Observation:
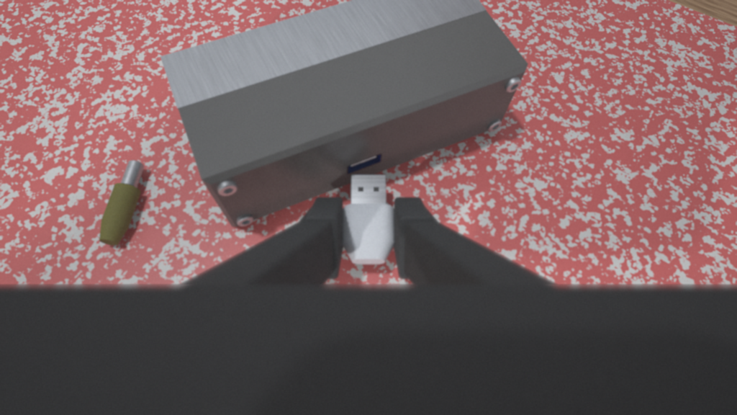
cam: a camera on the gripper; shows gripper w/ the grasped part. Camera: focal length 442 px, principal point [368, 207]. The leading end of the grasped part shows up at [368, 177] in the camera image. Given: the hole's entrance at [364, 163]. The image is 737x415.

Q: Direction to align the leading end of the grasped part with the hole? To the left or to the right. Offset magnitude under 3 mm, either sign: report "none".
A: none
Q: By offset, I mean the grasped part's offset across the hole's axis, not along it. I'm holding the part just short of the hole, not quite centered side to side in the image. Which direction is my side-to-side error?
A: Leftward.
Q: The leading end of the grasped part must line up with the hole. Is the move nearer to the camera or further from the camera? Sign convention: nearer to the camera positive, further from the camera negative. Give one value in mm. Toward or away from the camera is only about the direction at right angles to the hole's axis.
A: 1
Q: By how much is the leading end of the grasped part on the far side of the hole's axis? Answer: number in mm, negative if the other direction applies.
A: 1
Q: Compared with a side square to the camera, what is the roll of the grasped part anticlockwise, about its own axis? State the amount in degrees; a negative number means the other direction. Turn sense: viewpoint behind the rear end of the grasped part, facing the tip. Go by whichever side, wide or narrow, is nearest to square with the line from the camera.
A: 0
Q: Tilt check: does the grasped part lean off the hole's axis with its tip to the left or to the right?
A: Right
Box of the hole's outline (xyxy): [347, 153, 381, 173]
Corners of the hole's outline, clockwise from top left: [347, 166], [381, 153], [380, 161], [348, 173]
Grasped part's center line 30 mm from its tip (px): [368, 260]
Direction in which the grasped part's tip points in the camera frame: [0.00, -0.92, 0.39]
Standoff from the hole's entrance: 5 mm
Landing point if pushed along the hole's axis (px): [362, 166]
